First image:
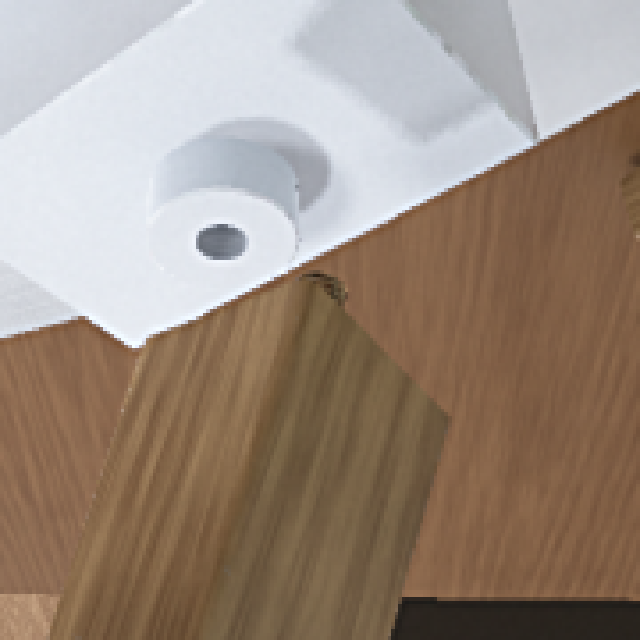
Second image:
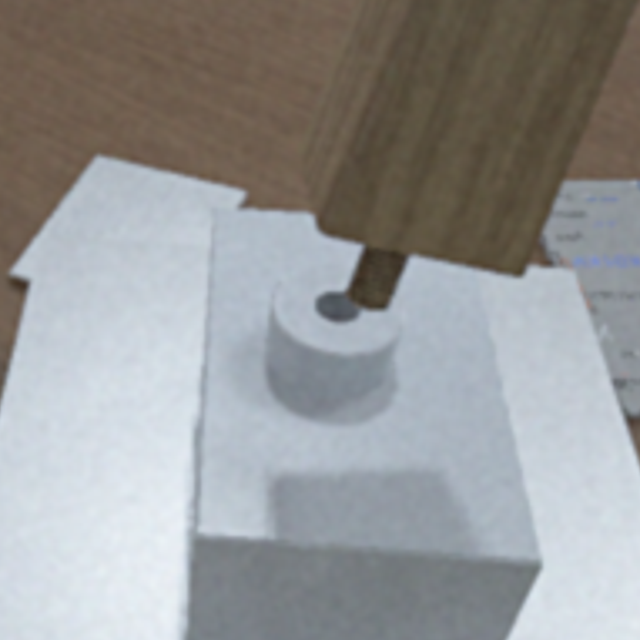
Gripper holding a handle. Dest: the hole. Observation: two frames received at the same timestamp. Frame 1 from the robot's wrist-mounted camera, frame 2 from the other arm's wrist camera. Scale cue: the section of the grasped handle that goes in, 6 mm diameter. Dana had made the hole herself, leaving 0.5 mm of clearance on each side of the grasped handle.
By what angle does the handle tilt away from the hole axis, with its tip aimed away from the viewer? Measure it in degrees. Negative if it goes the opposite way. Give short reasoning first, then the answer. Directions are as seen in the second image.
If it were straight, the handle would be seen about 49° from end-on
It's seen about 61° from end-on
Its back end leans 61 - 49 = 12° away from the viewer, so its tip points toward the viewer
Final answer: -12

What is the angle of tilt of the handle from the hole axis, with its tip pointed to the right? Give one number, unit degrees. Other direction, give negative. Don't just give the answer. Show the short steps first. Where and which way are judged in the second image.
Tip at (366, 299)
30 mm back along its center line: (457, 76)
If it were straight, that would be at (412, 91)
The difference has a component of 43.5 px to the right
At about 9.52 px/mm, that's 43.5 / 9.52 = 4.6 mm
Its back end leans asin(4.6 / 30) = 9° that way, so its tip points to the left
Final answer: -9

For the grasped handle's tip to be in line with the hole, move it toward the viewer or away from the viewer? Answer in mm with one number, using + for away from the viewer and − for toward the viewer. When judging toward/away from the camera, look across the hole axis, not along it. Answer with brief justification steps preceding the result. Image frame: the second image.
The second image: tip at (366, 299), hole at (337, 306)
The first image: tip at (321, 287), hole at (221, 242)
Let g be the gap along the axis, d the offset away from the second image's camera, and s the offset to the right in the second image
s ≈ 3.6 mm
In the second image it looks 1.6 mm out along the axis: 0.74 g + 0.67 d - 0.01 s = 1.6
In the first image it looks 11.1 mm across the axis (right is positive): -0.87 d - 0.5 s = 11.1
Solving: g = 15.6 mm, d = -14.8 mm
Final answer: 14.8
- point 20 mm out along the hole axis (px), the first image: (219, 371)
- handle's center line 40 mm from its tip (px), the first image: (223, 607)
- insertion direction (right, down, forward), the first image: [0.08, -0.76, 0.65]
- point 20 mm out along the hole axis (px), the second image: (358, 197)
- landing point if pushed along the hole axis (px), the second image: (348, 384)
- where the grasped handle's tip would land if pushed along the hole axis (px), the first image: (316, 186)
